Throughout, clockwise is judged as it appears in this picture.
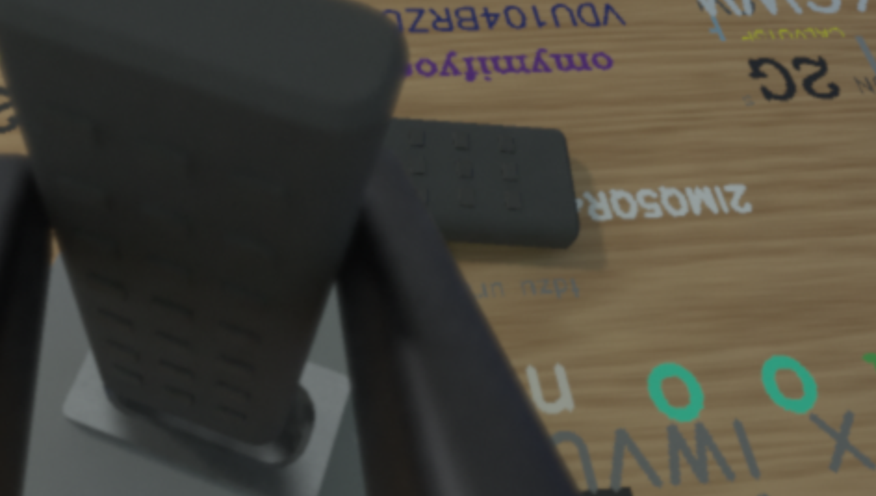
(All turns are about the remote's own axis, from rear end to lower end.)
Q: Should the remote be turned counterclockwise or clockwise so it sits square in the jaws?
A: Counterclockwise
